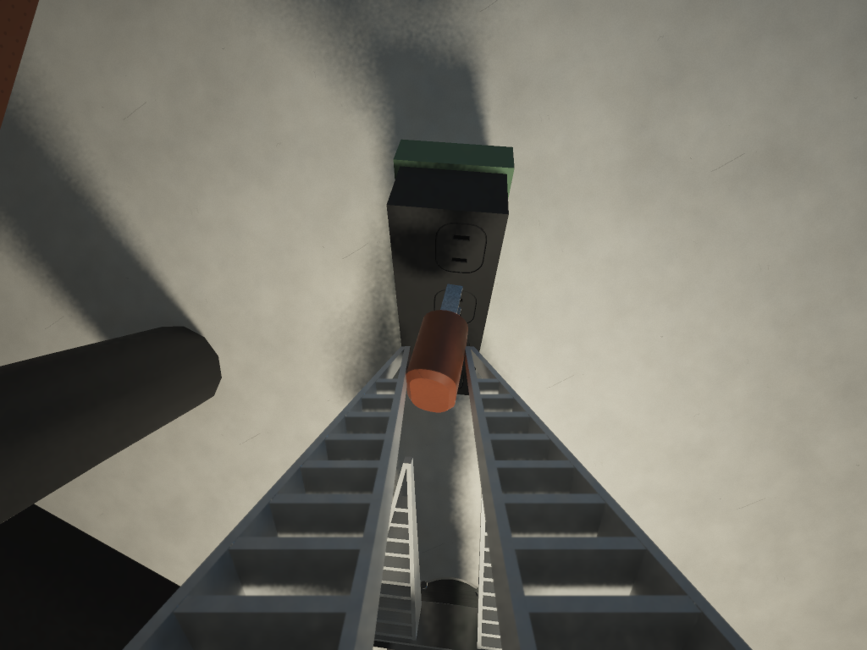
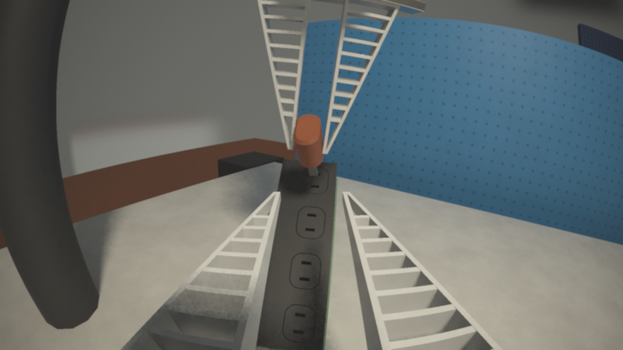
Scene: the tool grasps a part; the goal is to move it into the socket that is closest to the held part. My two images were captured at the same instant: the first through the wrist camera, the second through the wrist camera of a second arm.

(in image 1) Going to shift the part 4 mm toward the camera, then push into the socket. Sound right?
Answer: No. Swing the part's tail end 6° right, pivoting on its tip. Then make that move, and slide it straight in.
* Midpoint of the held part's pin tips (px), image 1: (454, 296)
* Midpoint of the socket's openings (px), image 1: (460, 249)
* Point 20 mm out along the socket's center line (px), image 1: (457, 280)
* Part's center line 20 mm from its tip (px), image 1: (445, 334)
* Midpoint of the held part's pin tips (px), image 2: (314, 168)
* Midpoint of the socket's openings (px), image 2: (315, 180)
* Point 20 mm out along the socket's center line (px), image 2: (315, 167)
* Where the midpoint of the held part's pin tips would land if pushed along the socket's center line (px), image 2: (314, 184)
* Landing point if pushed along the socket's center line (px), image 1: (458, 257)
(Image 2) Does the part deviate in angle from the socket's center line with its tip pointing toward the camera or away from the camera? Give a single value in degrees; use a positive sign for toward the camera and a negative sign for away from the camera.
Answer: 0
